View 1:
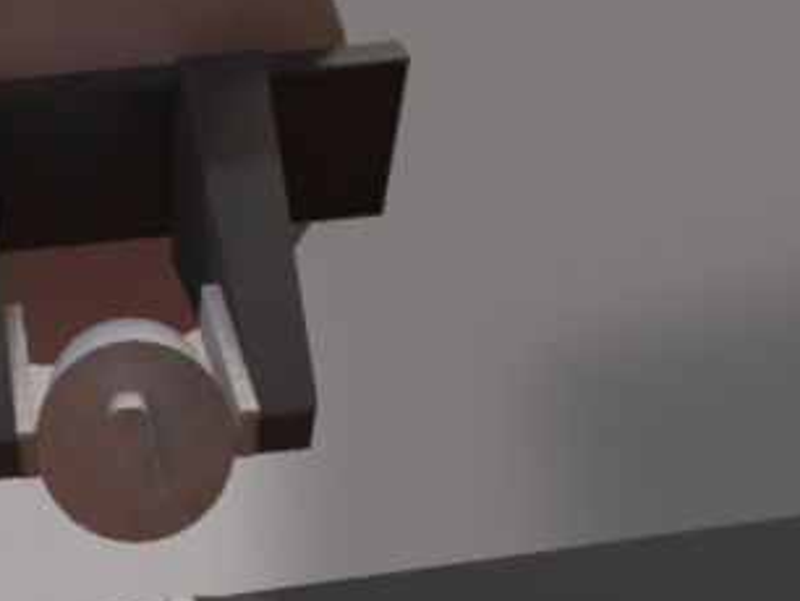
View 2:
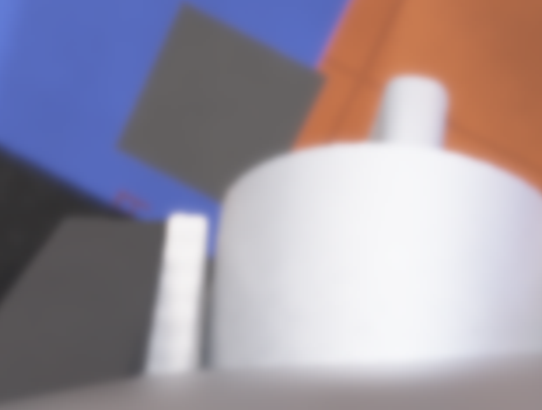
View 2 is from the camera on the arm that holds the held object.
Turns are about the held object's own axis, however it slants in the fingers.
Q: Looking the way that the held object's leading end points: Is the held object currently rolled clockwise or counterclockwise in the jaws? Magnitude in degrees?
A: 7.2° clockwise
